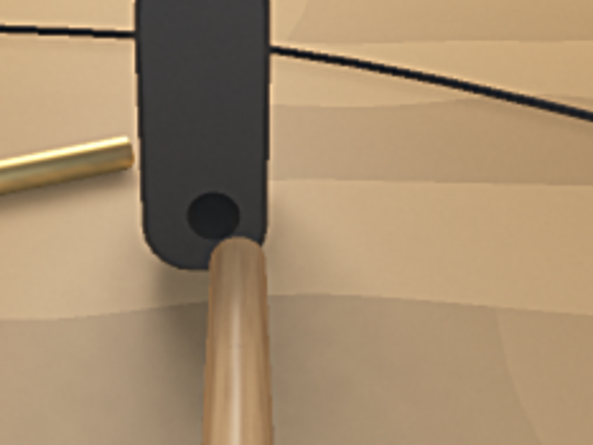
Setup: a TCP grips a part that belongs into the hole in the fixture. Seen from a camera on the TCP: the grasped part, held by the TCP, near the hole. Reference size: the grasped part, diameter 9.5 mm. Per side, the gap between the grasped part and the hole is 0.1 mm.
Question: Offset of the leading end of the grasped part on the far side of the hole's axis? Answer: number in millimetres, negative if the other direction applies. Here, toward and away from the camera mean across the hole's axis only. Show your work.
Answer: Tip at x=238, y=262, hole at x=213, y=216
Gap along the axis ≈ 15.4 mm
Pushed straight in, it lands at x=238, y=222
Its miss has a component of 5.3 px away from the camera
Scale that way ≈ 4.91 px/mm
Offset = 5.3 / 4.91 = 1.1 mm
Final answer: +1.1
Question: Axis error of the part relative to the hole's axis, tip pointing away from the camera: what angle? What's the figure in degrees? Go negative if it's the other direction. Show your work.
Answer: If it were straight, the part would be seen about 28° from end-on
It's seen about 28° from end-on
Its back end leans 28 - 28 = 0°
Final answer: 0
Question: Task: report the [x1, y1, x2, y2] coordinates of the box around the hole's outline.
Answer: [187, 192, 240, 239]
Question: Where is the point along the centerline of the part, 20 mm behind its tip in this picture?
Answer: x=238, y=323
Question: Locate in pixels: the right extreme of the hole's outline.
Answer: x=240, y=216
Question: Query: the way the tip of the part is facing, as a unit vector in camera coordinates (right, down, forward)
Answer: [-0.01, -0.46, 0.89]
